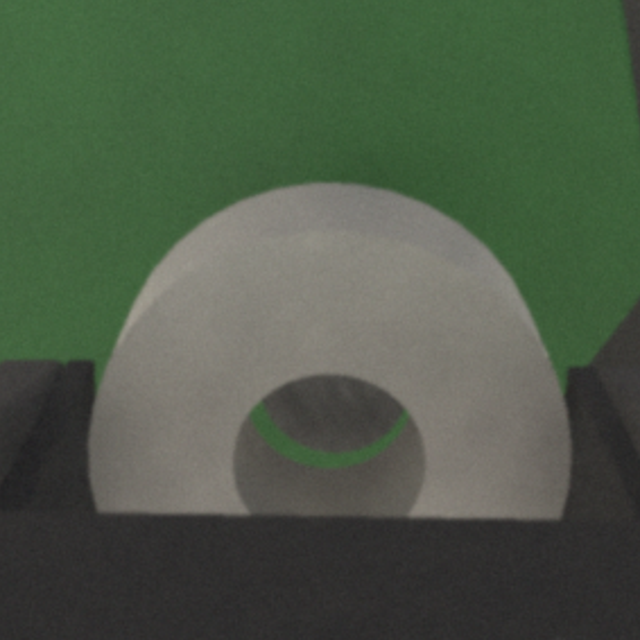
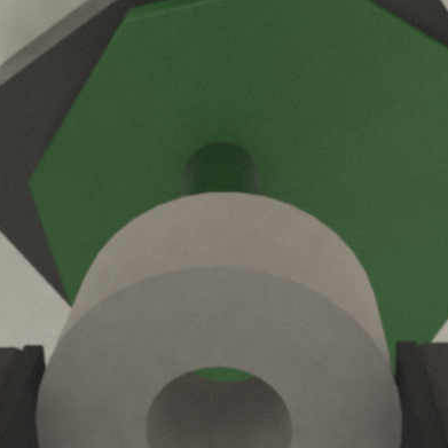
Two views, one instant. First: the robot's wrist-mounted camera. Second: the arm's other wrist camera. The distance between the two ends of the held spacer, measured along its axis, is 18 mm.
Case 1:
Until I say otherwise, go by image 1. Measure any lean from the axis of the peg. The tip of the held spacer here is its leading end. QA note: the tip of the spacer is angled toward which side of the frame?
Left
